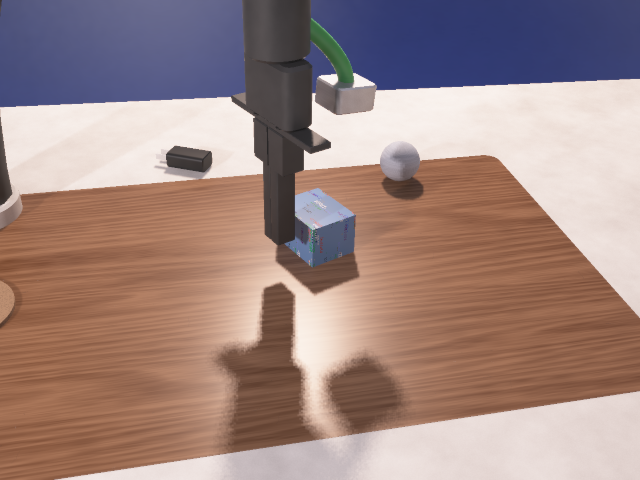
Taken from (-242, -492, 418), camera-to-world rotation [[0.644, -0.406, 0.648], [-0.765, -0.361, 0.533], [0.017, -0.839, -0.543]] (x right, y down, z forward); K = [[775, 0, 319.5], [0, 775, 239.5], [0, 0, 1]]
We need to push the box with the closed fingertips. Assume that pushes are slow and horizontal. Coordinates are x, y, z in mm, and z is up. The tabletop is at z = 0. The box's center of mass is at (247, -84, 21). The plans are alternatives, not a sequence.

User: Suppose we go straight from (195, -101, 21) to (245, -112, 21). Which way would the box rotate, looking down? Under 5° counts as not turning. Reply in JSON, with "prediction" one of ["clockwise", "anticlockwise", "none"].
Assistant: {"prediction": "anticlockwise"}

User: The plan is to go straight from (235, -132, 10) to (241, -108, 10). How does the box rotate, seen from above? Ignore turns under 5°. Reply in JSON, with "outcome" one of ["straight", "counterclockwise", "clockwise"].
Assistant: {"outcome": "straight"}

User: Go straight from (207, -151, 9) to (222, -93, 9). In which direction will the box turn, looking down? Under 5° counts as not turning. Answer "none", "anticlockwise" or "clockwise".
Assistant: clockwise

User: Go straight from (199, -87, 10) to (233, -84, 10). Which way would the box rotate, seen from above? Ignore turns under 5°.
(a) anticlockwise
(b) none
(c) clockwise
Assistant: b

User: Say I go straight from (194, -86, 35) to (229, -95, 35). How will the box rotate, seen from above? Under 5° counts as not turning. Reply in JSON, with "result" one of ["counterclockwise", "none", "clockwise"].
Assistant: {"result": "counterclockwise"}

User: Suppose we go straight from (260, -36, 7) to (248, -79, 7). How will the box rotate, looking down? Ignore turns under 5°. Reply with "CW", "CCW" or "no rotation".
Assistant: no rotation

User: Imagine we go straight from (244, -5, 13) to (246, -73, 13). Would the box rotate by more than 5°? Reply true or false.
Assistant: false
